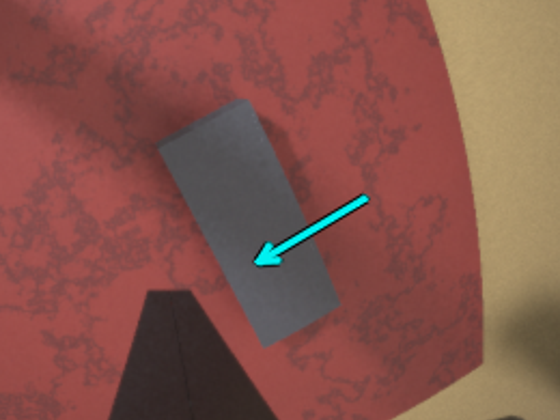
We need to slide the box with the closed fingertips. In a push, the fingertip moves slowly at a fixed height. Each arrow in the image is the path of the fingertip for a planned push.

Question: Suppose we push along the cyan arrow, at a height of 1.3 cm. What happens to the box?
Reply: It slides, and turns clockwise by about 30° (seen from above).
